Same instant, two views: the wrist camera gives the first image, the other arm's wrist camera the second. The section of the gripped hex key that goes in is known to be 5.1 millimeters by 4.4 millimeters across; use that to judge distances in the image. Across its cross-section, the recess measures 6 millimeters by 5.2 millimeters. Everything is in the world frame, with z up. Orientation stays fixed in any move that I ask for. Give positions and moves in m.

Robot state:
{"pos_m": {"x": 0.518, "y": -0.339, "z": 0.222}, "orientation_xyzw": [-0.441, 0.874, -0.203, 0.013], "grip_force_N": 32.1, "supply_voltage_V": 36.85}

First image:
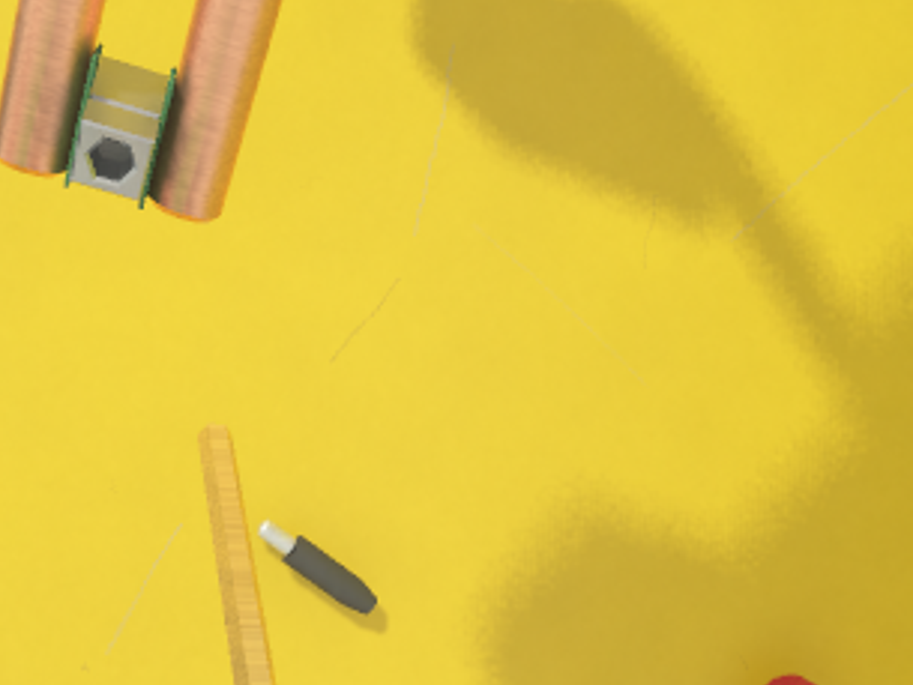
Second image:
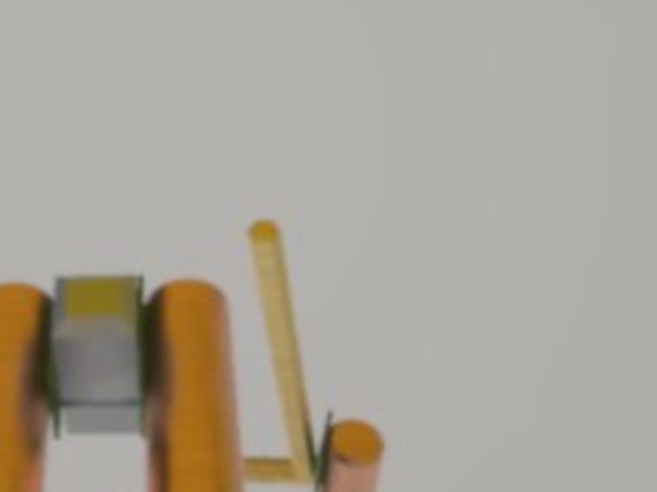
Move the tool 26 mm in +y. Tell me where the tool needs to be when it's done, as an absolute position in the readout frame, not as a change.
{"x": 0.518, "y": -0.313, "z": 0.222}

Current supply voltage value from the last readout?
36.85 V
